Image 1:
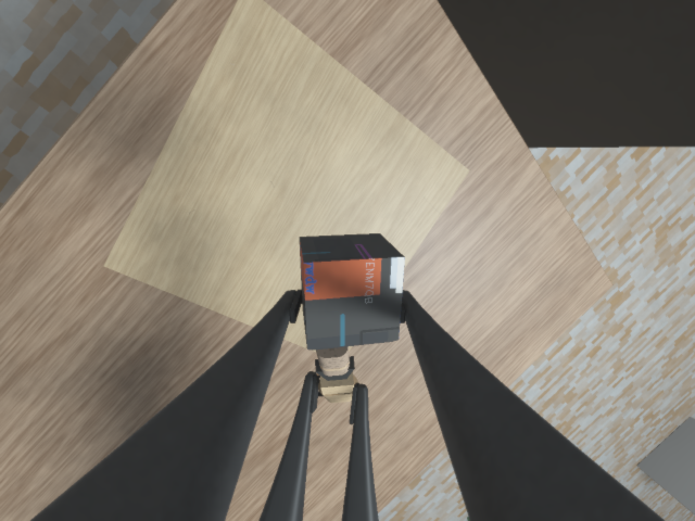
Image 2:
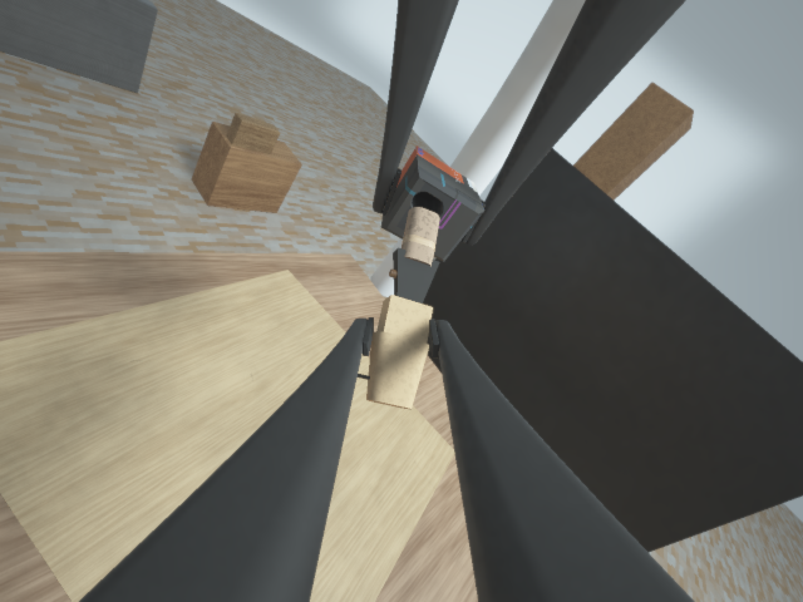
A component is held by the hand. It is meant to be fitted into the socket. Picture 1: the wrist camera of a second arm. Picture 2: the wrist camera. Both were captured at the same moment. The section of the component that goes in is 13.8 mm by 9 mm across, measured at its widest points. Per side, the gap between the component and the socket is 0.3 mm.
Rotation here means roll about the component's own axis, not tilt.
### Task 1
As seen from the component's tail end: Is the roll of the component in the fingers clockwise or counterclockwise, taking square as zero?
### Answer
Clockwise

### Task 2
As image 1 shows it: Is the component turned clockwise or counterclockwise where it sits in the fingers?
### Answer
Counterclockwise

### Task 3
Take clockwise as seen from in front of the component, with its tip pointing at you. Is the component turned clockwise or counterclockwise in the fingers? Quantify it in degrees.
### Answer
Counterclockwise, 21.0°

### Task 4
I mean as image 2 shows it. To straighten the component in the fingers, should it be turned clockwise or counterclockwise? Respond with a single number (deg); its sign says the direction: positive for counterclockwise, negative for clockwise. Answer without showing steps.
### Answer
21.0
